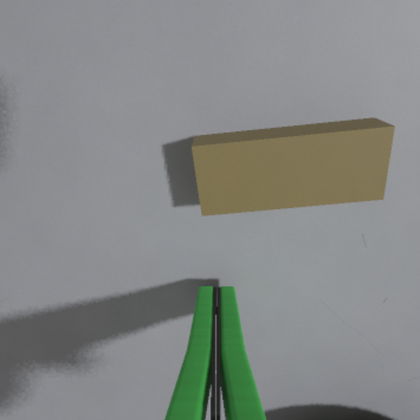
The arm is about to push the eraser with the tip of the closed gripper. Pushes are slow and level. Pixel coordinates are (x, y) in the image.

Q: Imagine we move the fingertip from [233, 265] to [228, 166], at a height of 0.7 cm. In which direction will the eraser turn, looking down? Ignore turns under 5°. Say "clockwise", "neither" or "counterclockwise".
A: clockwise
